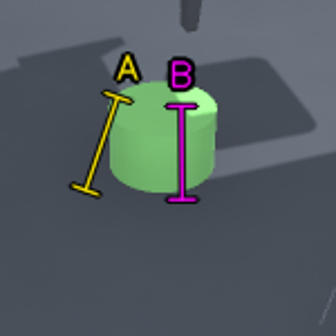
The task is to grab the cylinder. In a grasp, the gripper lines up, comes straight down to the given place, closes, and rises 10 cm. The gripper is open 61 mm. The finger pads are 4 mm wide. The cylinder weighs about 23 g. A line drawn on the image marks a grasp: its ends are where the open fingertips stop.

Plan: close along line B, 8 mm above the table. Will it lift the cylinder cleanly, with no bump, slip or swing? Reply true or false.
true
